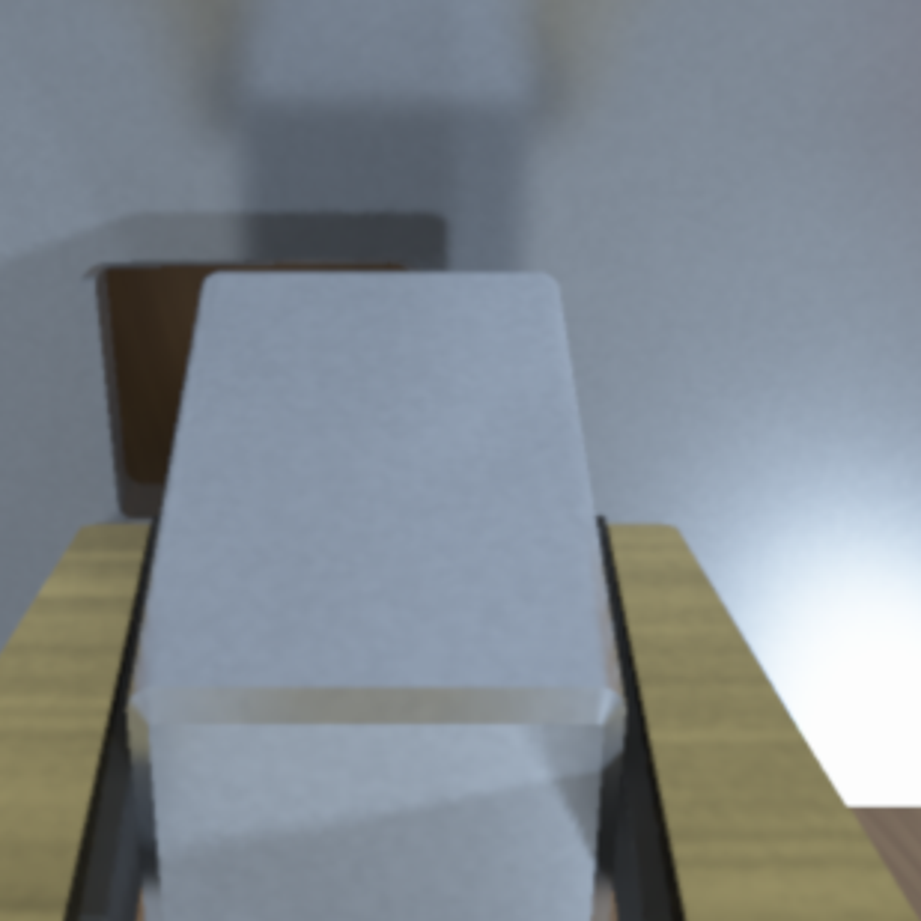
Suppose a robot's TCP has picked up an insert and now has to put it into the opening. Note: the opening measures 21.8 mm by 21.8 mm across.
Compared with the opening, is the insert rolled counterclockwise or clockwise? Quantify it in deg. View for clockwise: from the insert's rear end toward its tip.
1 degree clockwise
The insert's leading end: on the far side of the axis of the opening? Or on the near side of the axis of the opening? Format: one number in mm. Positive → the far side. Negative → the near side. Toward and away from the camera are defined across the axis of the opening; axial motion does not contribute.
-8.1
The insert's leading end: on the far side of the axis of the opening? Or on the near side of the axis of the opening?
near side
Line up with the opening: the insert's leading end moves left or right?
left
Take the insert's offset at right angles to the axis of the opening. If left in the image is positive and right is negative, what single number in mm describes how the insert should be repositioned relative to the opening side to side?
+8.1 mm
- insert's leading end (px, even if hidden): (381, 409)
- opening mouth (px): (259, 404)
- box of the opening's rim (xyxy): [90, 270, 415, 529]
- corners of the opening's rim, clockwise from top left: (90, 274), (412, 270), (415, 525), (117, 529)
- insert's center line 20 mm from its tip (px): (379, 636)
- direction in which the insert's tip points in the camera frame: [0.00, -0.43, 0.90]
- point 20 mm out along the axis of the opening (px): (236, 604)
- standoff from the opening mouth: 10.8 mm
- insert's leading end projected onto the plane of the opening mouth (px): (381, 314)
